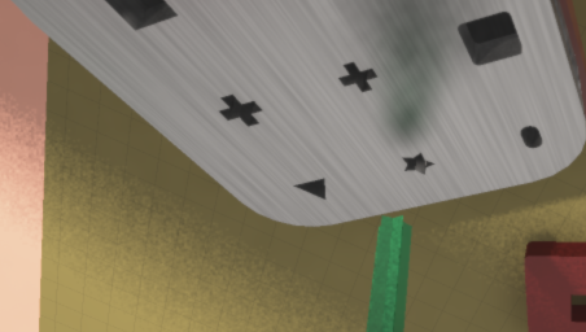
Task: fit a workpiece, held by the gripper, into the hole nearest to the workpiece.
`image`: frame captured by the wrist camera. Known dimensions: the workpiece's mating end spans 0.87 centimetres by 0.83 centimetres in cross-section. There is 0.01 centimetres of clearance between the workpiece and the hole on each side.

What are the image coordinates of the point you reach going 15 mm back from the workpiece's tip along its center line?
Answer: (389, 274)
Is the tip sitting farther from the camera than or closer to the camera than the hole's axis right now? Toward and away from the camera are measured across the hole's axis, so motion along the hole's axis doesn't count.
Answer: Farther
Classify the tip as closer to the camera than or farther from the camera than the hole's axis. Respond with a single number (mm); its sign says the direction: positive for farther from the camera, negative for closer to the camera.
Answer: +6
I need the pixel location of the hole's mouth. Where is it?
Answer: (417, 164)
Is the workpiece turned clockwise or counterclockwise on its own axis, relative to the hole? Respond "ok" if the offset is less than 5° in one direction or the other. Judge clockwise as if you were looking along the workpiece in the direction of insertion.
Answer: Clockwise
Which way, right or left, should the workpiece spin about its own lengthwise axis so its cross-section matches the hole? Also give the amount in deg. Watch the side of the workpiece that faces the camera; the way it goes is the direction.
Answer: 18° left
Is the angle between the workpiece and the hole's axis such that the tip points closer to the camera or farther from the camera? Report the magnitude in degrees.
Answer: 0°
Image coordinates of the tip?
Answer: (394, 223)
